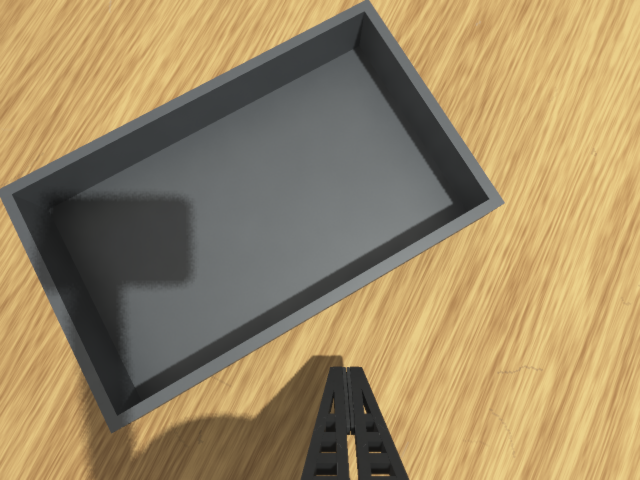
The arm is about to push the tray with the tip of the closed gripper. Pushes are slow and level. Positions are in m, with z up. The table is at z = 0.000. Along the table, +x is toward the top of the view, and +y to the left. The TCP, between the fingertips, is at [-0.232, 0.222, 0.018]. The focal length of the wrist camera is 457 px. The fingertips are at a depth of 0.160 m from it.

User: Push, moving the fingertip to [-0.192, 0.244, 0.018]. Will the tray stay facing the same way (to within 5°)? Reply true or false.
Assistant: true

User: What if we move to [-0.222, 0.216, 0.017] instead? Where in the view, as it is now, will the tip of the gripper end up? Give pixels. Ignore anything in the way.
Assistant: [362, 341]

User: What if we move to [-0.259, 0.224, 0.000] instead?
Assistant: [339, 440]

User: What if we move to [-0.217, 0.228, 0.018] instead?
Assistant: [327, 328]

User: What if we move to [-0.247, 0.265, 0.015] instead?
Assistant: [222, 415]
